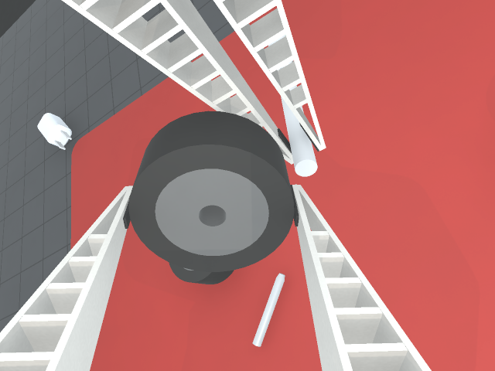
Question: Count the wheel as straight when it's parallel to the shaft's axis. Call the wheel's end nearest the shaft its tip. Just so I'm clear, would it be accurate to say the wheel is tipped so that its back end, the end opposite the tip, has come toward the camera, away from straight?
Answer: Yes

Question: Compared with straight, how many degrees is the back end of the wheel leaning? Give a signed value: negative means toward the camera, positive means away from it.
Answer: -8°

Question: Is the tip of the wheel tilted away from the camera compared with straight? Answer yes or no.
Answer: yes

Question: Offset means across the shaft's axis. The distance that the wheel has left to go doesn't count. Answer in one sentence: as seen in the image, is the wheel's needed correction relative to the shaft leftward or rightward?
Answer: Its needed correction is rightward.

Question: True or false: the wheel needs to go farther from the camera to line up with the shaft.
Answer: True
